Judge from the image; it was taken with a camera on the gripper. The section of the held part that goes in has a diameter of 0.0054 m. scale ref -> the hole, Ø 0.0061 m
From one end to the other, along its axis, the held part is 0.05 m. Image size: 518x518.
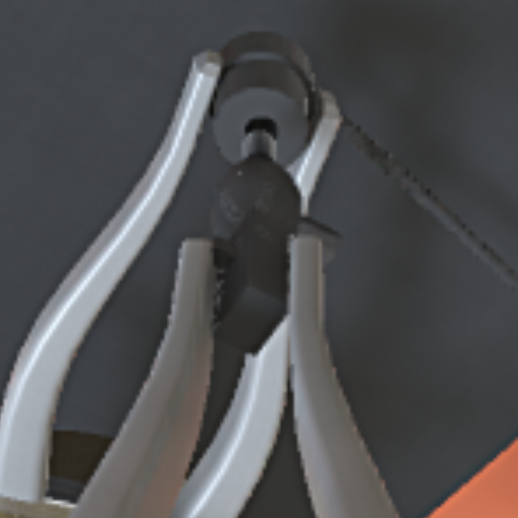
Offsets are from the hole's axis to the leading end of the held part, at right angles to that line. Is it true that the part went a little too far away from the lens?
No
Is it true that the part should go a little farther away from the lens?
Yes
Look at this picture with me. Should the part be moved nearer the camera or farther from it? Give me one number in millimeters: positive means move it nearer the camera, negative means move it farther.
-2.5 mm
